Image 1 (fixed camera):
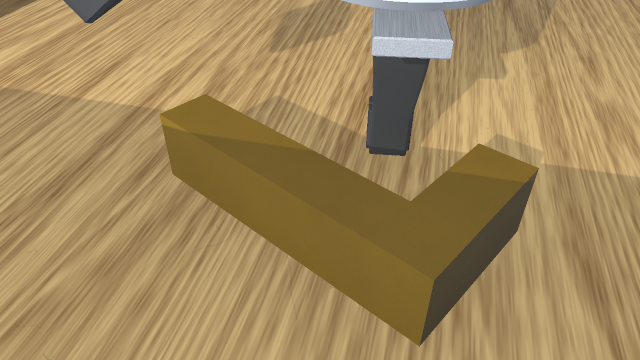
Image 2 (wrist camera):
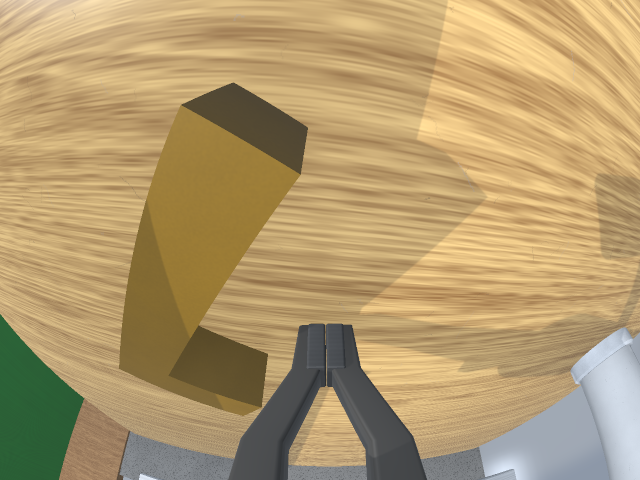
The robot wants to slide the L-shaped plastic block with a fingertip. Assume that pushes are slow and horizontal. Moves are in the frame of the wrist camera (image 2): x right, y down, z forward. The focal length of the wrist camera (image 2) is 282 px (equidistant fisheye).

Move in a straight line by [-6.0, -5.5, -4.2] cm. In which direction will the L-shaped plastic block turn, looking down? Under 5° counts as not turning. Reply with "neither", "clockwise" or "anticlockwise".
anticlockwise
